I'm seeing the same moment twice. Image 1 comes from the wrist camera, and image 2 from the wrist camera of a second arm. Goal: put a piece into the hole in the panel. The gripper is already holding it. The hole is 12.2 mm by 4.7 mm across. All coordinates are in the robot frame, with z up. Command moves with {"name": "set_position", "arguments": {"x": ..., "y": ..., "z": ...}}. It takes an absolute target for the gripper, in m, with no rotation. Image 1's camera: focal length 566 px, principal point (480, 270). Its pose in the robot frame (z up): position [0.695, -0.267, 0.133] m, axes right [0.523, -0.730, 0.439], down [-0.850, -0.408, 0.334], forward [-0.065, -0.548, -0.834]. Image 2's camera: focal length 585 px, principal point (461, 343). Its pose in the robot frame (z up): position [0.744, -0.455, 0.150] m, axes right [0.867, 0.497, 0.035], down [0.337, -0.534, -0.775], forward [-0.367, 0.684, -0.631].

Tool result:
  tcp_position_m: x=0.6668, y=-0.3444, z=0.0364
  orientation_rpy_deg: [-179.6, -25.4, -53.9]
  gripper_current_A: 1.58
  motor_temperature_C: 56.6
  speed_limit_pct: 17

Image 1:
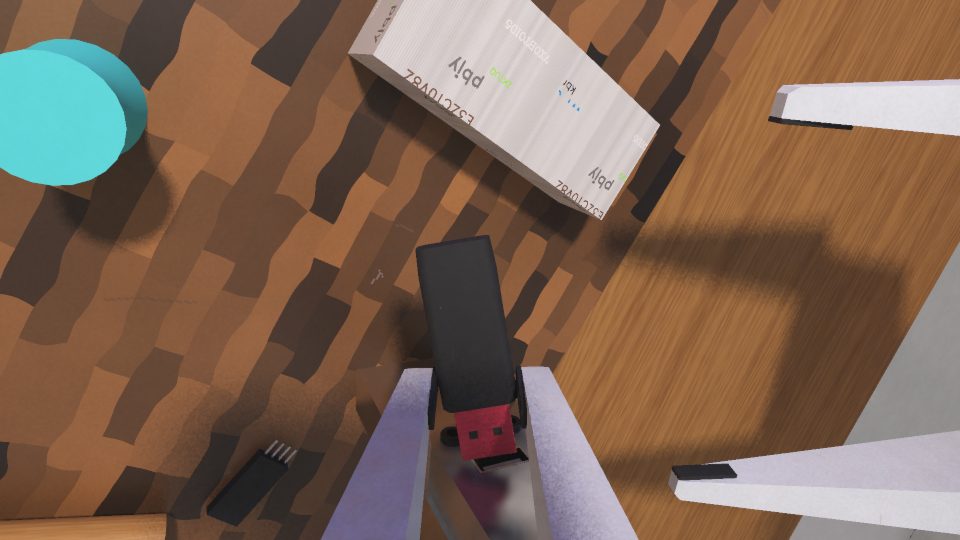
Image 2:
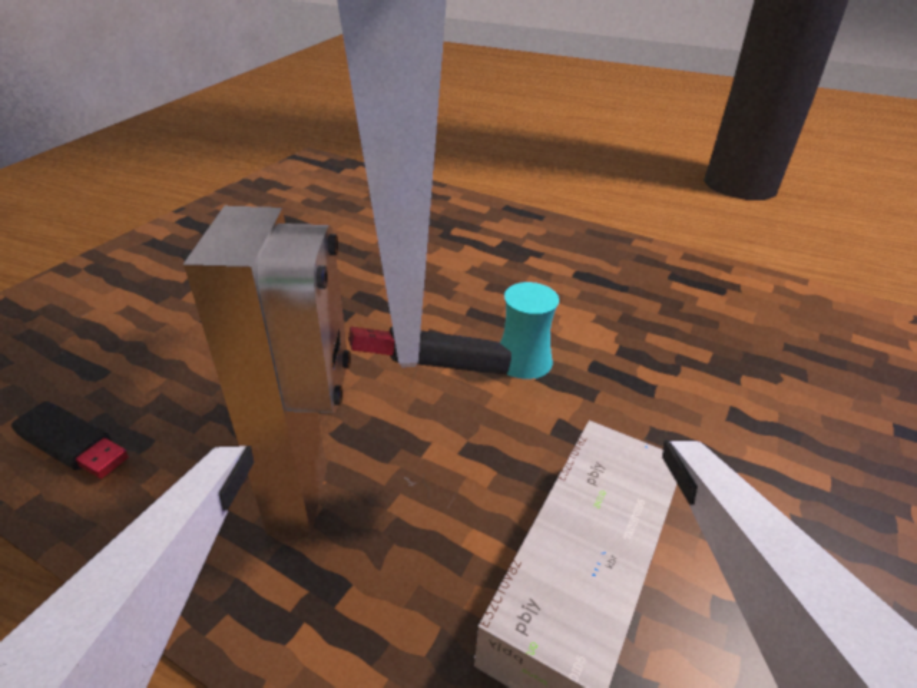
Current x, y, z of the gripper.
x=0.6668, y=-0.3444, z=0.0364
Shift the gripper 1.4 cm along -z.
{"name": "set_position", "arguments": {"x": 0.6668, "y": -0.3444, "z": 0.0224}}
